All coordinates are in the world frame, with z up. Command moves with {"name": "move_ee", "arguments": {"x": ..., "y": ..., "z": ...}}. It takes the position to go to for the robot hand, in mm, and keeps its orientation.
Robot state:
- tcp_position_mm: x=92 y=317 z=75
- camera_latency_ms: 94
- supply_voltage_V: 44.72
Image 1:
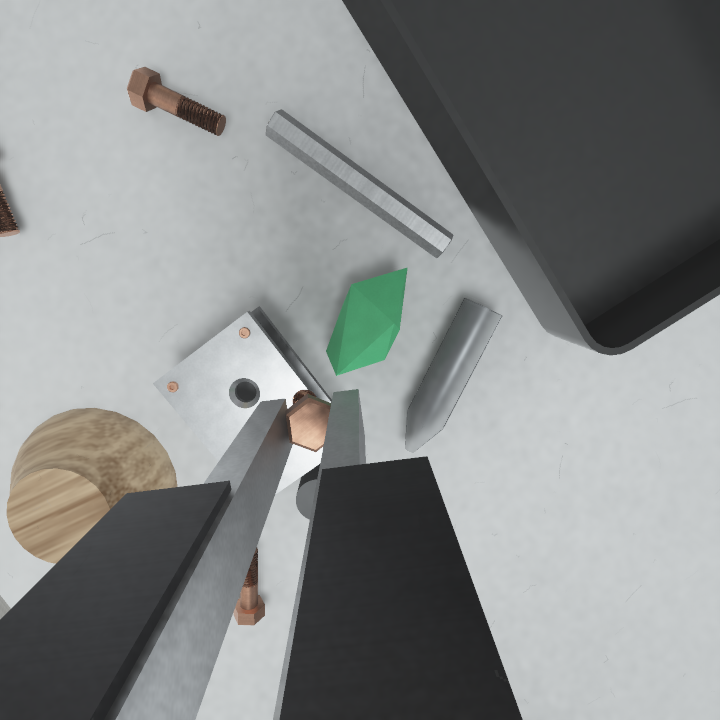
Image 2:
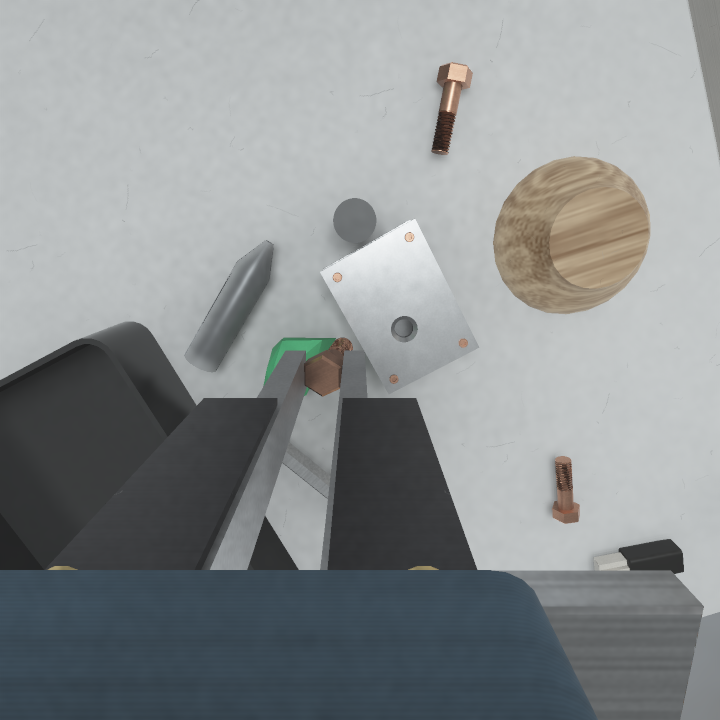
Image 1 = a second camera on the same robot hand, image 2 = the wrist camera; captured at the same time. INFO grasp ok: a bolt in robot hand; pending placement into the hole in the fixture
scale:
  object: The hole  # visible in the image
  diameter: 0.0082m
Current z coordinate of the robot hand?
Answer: 75

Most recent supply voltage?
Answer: 44.72 V

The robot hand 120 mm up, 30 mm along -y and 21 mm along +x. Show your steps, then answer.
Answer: Now at x=92 y=317 z=75
Move by x=21 y=-30 z=120
x: 92 + 21 = 113
y: 317 - 30 = 287
z: 75 + 120 = 195
Answer: {"name": "move_ee", "arguments": {"x": 113, "y": 287, "z": 195}}
